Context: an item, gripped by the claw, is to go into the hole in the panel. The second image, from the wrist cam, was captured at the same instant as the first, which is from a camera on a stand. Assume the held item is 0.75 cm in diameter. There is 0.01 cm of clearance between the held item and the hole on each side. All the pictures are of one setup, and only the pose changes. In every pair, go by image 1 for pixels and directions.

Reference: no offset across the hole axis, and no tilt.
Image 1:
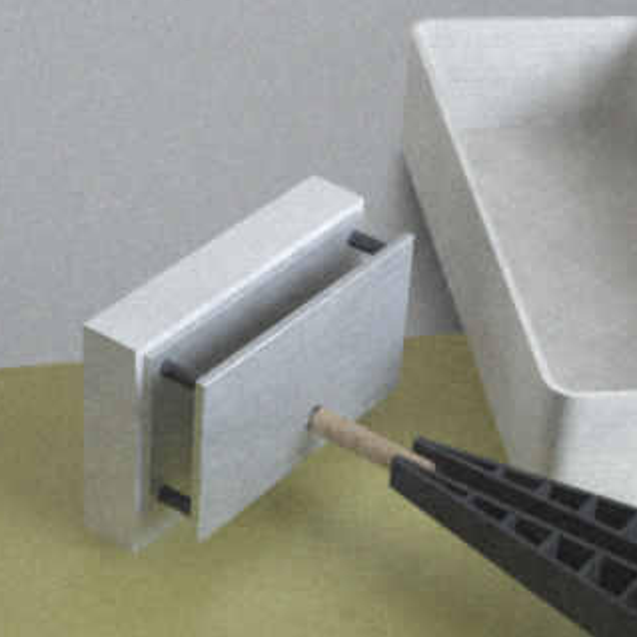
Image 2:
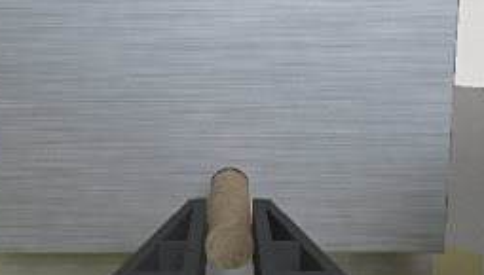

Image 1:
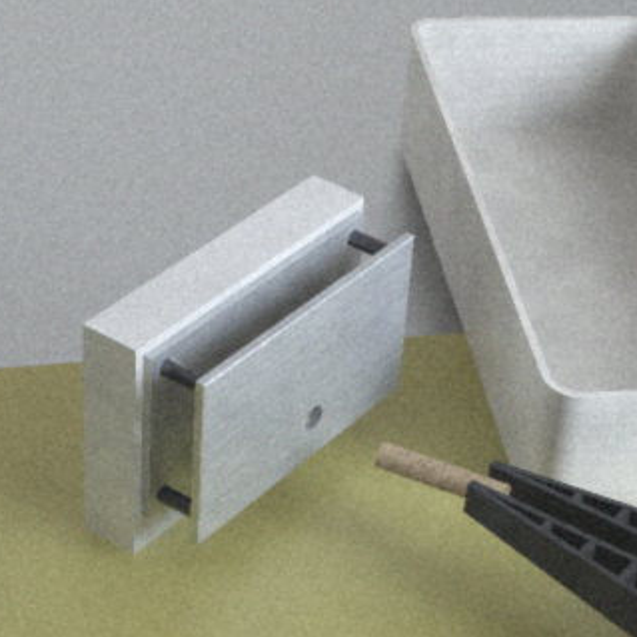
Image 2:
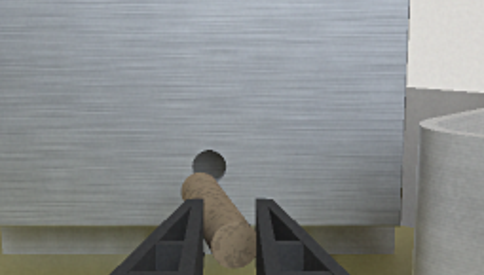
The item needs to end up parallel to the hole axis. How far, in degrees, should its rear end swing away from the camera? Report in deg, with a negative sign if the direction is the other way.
-8

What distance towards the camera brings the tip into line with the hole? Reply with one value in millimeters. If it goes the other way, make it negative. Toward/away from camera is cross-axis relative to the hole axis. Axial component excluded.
-1.0
